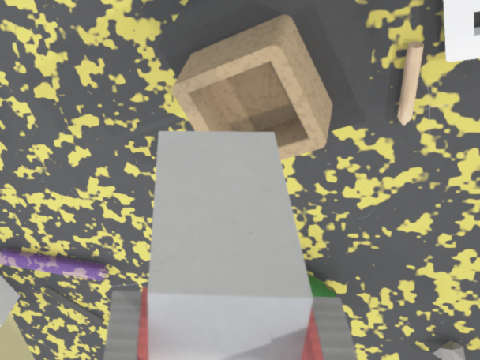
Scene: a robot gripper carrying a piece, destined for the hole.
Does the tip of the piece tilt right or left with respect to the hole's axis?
Left

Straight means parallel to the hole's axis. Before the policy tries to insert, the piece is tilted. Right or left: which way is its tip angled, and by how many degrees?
Left, 14 degrees

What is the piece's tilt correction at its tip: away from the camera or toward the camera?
The tip needs 7° toward the camera.

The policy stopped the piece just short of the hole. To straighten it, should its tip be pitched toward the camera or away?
Its tip should be pitched toward the camera.

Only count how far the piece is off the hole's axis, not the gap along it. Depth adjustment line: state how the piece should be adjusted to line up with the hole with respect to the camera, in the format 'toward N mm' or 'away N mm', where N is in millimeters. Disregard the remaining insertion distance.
away 6.1 mm

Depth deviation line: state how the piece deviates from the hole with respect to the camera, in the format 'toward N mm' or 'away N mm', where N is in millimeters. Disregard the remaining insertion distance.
toward 6.1 mm

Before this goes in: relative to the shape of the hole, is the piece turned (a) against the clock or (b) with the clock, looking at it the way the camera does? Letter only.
b

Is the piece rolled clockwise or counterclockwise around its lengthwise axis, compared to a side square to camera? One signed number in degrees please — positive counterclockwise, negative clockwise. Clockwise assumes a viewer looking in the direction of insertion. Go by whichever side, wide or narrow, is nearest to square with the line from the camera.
-6
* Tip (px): (213, 178)
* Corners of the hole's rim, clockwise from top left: (187, 93), (270, 61), (309, 138), (228, 163)
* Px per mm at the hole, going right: 3.1
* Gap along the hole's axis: 43.0 mm
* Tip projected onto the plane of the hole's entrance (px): (244, 97)
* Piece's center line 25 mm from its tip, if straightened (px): (189, 241)
